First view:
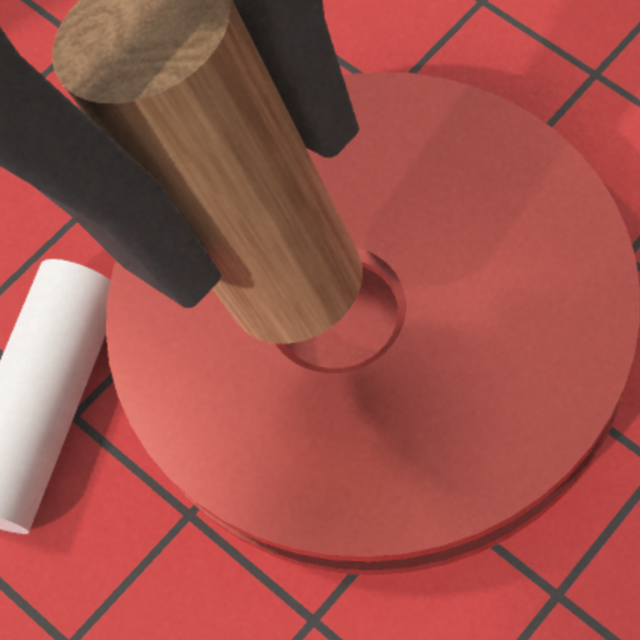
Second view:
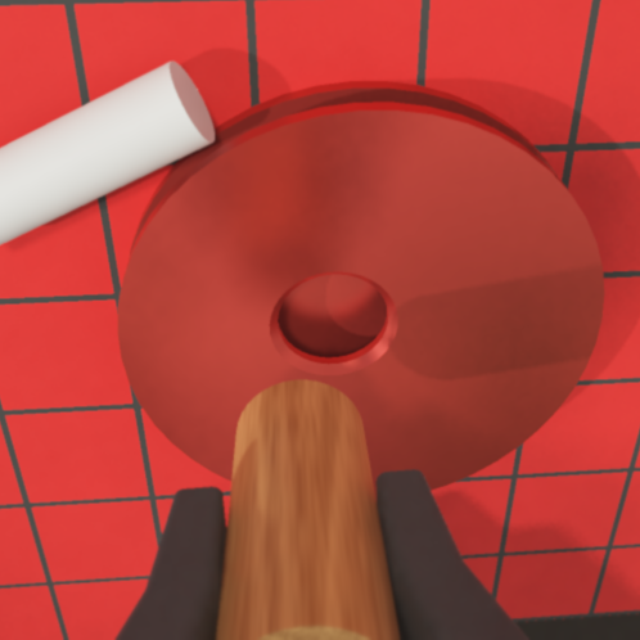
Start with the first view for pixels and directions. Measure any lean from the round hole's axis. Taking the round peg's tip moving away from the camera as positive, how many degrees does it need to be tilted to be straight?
10°
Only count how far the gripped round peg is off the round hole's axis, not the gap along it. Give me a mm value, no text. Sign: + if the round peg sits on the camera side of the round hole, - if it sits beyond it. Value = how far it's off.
8
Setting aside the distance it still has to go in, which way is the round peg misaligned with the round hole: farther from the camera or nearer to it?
Nearer
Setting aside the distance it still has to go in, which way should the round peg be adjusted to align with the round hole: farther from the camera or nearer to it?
Farther
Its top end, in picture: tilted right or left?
left
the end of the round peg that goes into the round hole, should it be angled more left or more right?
left
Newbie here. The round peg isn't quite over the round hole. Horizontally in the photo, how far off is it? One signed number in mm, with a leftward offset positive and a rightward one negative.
+6 mm
